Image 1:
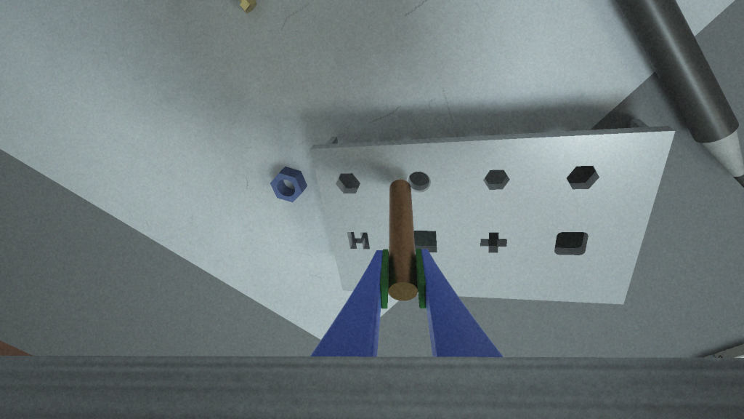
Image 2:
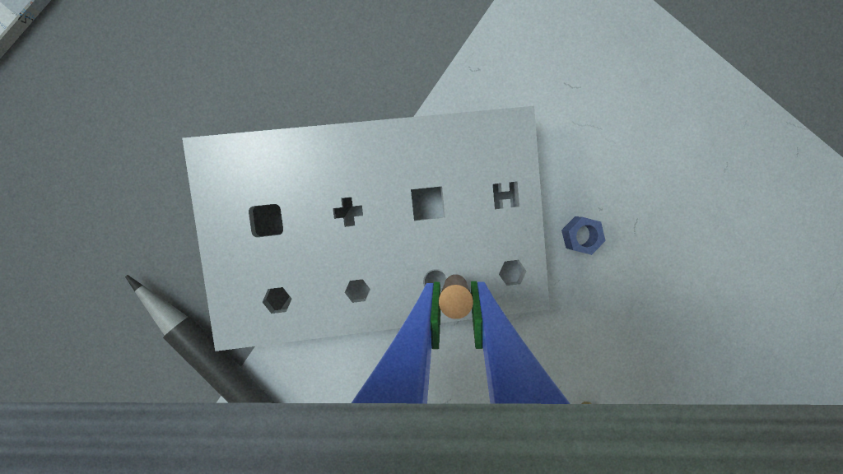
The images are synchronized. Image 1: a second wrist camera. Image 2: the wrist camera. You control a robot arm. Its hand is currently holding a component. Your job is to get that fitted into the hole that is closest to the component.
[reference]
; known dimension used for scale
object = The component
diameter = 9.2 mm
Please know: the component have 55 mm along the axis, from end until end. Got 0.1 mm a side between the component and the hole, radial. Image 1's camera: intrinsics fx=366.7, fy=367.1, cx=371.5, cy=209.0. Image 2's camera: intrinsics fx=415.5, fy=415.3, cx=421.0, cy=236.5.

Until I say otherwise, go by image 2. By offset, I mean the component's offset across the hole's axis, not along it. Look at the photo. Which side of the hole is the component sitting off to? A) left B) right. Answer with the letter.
B
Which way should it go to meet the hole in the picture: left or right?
Left
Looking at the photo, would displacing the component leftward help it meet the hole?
Yes
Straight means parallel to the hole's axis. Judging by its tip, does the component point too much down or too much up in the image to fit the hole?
down
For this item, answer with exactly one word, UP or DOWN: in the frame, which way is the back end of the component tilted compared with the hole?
UP
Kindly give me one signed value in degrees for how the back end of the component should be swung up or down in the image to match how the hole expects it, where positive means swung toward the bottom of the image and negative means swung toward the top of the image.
+7°
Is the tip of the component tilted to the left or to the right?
The tip is tilted to the right.
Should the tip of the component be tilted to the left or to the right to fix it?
The tip should be tilted to the left.
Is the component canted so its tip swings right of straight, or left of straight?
Right
